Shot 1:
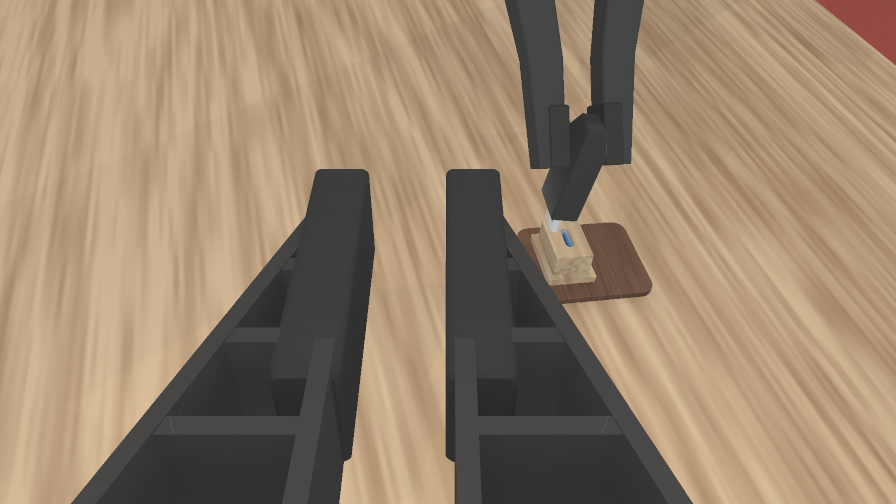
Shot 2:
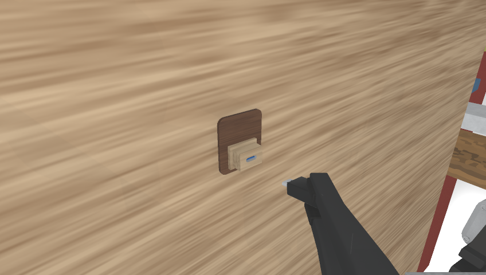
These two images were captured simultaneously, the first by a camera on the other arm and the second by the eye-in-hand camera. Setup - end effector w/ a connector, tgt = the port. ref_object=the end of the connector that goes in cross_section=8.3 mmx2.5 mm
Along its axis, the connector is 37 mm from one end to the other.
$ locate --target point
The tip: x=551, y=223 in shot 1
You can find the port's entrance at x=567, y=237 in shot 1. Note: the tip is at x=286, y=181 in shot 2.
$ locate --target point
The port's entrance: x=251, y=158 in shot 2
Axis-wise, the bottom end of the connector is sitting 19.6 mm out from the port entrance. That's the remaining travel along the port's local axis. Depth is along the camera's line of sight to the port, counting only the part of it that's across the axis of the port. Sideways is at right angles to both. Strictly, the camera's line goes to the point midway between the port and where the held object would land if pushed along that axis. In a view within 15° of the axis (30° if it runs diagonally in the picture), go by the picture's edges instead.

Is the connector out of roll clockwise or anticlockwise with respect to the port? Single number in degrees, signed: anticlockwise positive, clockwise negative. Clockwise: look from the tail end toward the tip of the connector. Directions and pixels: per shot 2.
-2
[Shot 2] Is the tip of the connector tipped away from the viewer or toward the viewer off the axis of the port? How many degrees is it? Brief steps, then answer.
If it were straight, the connector would be seen about 56° from end-on
It's seen about 51° from end-on
Its tail end leans 56 - 51 = 5° toward the viewer, so its tip points away from the viewer
Answer: Away, 5°
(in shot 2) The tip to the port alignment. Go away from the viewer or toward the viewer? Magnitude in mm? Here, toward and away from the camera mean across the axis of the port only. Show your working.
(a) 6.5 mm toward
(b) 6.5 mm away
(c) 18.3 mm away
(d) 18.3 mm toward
Shot 2: tip at x=286, y=181, port at x=251, y=158
Shot 1: tip at x=551, y=223, port at x=567, y=237
Let g be the gap along the axis, d the offset away from shot 2's camera, and s the offset downward in shot 2
s ≈ 0.9 mm
In shot 2 it looks 26.7 mm out along the axis: 0.74 g + 0.67 d = 26.7
In shot 1 it looks 3.1 mm out along the axis: 0.75 g - 0.64 d + 0.18 s = 3.1
Solving: g = 19.5 mm, d = 18.3 mm
Answer: d
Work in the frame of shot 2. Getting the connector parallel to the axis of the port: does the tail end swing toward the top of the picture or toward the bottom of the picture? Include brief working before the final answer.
Tip at x=286, y=181
10 mm back along its center line: x=297, y=186
If it were straight, that would be at x=297, y=188
The difference has a component of 2.0 px toward the top of the picture
At about 1.62 px/mm, that's 2.0 / 1.62 = 1.2 mm
Its tail end leans asin(1.2 / 10) = 7° that way, so its tip points toward the bottom of the picture
Answer: Down
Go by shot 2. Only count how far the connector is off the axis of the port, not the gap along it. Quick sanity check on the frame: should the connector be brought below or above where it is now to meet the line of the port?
Above
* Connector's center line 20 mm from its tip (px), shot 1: x=573, y=171
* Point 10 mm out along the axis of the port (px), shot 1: x=572, y=215
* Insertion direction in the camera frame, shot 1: [-0.07, 0.71, 0.70]
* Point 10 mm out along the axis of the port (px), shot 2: x=261, y=164
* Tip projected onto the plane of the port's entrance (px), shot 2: x=265, y=169
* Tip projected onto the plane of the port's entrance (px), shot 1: x=540, y=268
